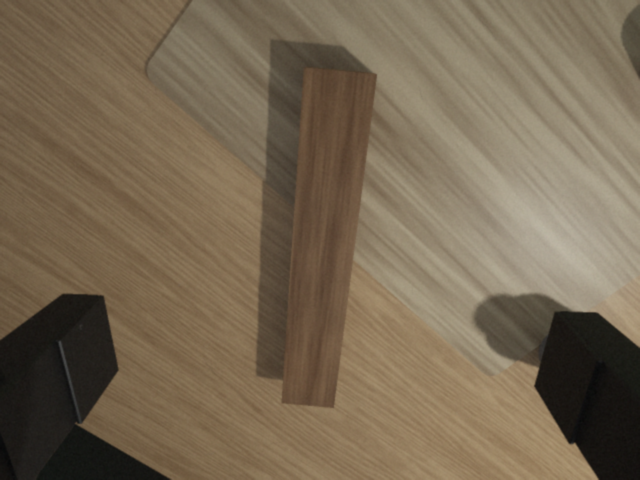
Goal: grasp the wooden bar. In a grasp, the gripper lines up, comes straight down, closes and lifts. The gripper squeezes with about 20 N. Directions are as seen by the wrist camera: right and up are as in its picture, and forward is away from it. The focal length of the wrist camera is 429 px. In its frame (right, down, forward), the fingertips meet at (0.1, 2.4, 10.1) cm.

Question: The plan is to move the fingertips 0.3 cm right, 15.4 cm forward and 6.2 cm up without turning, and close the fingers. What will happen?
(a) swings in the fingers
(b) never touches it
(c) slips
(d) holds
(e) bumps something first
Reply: d

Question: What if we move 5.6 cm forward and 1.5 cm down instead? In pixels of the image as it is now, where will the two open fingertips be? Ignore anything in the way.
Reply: (185, 340) and (463, 351)
